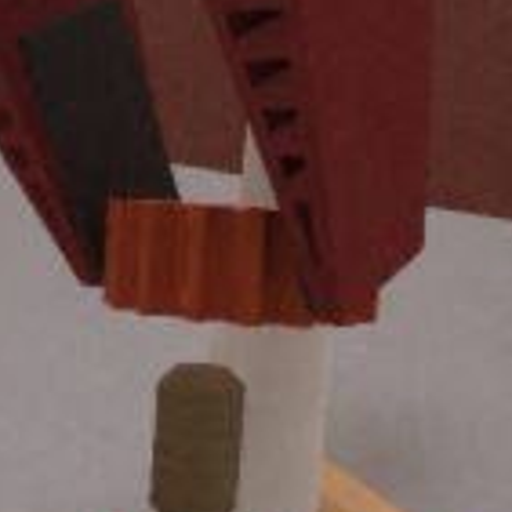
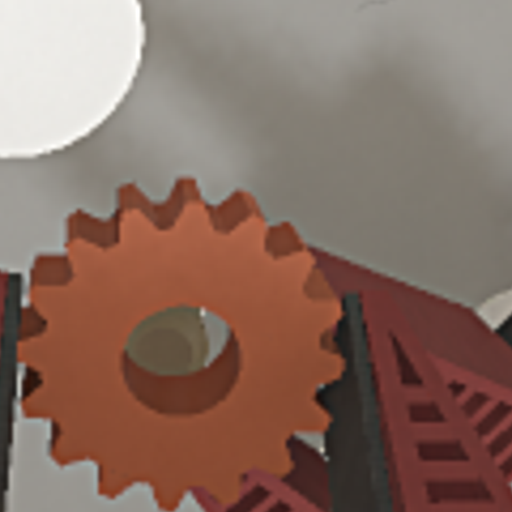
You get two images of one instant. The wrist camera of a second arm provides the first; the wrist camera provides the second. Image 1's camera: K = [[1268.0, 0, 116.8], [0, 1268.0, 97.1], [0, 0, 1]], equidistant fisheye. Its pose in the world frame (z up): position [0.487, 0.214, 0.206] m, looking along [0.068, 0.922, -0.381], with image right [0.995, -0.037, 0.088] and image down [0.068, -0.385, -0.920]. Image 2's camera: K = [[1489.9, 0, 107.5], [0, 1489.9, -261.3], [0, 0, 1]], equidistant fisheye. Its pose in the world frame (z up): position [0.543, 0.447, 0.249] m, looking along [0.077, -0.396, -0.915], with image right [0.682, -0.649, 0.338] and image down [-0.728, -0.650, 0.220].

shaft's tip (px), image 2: (163, 354)
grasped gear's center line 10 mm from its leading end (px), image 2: (179, 353)
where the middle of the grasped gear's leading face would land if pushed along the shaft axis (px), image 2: (170, 308)
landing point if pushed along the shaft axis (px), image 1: (236, 364)
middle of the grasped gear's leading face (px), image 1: (240, 311)
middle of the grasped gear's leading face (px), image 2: (174, 325)
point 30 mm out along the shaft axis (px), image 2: (180, 453)
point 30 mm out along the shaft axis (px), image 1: (219, 112)
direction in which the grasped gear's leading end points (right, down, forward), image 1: [-0.06, 1.00, -0.07]
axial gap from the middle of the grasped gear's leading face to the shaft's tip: 6.5 mm
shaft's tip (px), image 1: (202, 366)
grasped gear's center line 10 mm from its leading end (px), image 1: (245, 228)
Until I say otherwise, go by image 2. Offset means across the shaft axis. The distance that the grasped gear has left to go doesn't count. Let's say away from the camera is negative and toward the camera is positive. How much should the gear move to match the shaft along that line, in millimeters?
-5.3 mm
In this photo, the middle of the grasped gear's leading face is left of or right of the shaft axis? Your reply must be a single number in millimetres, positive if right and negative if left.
1.7
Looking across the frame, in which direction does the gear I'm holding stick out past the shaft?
To the right.
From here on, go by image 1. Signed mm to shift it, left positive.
4.0 mm
